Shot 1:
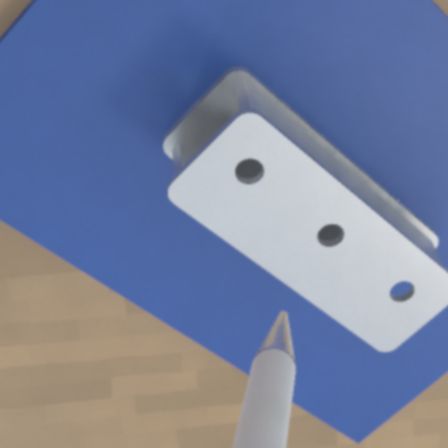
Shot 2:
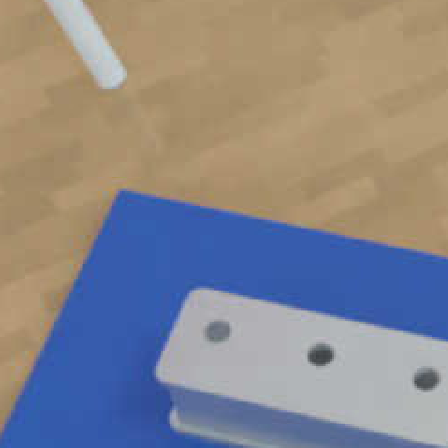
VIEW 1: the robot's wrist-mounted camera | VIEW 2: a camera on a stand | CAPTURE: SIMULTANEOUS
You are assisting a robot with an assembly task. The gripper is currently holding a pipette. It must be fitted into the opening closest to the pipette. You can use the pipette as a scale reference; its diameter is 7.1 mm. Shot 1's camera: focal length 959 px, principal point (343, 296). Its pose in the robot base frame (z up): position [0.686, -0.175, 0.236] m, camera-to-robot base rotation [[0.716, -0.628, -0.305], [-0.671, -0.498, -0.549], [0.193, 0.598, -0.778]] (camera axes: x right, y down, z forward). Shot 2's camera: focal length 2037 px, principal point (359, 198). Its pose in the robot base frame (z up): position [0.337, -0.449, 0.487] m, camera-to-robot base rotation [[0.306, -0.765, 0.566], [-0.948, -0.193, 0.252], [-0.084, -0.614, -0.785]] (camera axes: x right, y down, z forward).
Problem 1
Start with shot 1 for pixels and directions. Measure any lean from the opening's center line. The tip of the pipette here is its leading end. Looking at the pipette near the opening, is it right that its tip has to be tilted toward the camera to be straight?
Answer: Yes

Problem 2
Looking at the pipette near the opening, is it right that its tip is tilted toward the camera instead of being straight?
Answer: No

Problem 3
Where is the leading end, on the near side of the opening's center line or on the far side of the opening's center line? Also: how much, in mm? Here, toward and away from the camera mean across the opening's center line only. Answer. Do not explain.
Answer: 8.7 mm to the near side

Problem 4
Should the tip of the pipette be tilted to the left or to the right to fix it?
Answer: The tip should be tilted to the left.

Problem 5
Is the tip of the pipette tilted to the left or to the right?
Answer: The tip is tilted to the right.
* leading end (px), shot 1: (283, 314)
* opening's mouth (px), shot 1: (249, 171)
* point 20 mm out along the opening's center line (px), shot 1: (259, 213)
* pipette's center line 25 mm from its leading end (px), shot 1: (273, 367)
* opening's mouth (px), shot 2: (217, 331)
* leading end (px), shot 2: (160, 153)
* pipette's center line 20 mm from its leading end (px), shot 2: (123, 95)
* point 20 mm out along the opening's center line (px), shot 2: (207, 289)
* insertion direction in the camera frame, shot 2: [0.08, 0.61, 0.78]
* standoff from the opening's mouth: 69.6 mm
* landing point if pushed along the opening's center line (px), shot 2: (200, 311)
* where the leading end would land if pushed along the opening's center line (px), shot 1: (242, 141)
